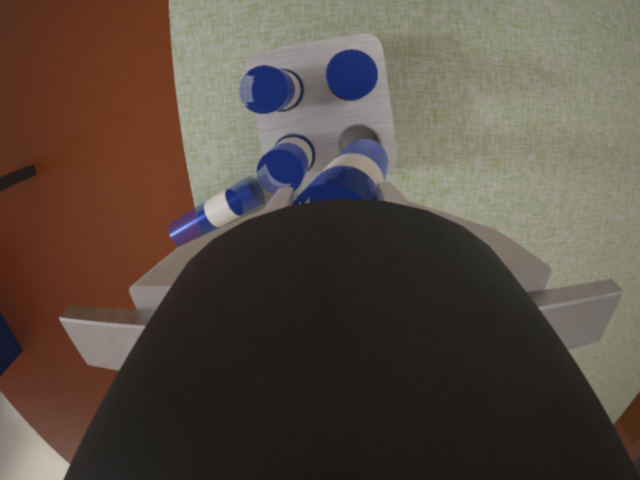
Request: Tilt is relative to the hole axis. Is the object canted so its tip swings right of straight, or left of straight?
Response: Right
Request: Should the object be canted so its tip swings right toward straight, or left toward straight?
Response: Left
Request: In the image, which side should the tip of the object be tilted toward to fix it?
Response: Left
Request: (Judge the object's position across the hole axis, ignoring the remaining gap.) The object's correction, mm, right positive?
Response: -1.4 mm
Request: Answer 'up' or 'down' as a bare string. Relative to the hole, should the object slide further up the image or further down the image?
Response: up
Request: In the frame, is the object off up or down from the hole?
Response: down
